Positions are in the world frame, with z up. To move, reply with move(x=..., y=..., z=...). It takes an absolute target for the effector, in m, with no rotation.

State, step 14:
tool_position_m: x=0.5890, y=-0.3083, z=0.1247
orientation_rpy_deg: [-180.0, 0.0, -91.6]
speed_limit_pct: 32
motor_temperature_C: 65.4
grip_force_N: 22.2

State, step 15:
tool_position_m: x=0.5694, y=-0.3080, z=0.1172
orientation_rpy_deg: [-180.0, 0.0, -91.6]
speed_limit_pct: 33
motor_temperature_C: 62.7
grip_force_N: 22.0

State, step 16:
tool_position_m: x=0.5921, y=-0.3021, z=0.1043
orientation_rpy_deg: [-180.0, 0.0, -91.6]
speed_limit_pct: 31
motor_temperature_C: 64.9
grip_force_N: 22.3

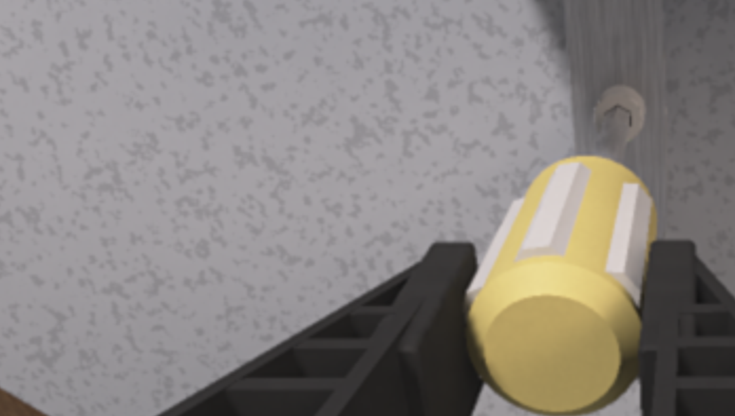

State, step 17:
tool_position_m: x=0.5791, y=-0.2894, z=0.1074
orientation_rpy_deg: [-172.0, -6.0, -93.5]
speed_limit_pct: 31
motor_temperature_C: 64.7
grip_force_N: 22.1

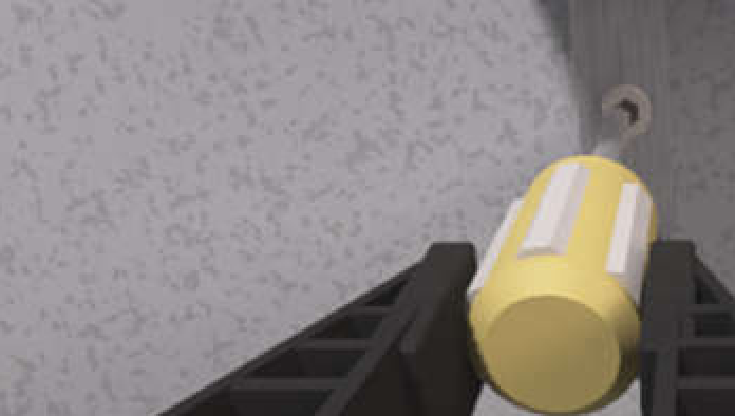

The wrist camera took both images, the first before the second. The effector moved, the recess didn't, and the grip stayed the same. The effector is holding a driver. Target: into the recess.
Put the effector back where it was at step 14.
move(x=0.5890, y=-0.3083, z=0.1247)

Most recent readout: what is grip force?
22.1 N

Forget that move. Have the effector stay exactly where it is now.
move(x=0.5791, y=-0.2894, z=0.1074)
